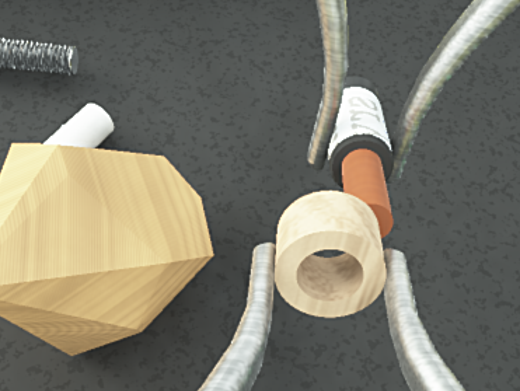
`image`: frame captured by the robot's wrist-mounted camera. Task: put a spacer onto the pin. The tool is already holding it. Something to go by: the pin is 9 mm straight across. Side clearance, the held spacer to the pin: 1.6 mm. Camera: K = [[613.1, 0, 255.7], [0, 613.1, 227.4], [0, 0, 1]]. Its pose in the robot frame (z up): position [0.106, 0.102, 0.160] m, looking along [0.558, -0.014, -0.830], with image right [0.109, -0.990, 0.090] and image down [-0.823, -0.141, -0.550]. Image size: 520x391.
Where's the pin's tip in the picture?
(369, 223)
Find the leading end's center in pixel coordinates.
(327, 233)
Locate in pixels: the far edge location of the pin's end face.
(371, 241)
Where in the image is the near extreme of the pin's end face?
(368, 203)
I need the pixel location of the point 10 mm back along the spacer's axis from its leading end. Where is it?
(329, 264)
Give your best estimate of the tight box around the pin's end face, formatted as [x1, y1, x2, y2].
[347, 203, 393, 241]
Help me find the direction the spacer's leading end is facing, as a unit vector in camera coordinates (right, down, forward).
[0.07, -0.57, 0.82]
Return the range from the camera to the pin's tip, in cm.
12.3 cm
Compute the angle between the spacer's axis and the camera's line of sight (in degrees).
35 degrees
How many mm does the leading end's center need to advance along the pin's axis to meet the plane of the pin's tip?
0.2 mm
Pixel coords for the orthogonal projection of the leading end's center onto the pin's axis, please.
(370, 223)
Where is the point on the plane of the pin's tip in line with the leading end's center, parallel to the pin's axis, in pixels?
(327, 232)
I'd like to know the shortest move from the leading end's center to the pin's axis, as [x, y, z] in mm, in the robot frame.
[1.4, -7.7, 3.5]
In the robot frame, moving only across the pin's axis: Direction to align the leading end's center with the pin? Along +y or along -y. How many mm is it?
-y, 7.7 mm
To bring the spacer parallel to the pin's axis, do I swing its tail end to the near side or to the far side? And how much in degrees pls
0 degrees
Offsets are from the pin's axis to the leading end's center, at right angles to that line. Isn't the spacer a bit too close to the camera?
No
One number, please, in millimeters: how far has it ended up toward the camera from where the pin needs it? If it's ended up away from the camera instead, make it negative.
-1.4 mm
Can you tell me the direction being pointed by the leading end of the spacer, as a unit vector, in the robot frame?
[0.93, 0.00, -0.36]
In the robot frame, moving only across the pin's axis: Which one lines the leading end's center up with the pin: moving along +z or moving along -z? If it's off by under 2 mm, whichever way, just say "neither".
+z
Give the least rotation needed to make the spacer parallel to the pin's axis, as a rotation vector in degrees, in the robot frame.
[0, 0, 0]
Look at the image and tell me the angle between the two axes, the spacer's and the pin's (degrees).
0 degrees
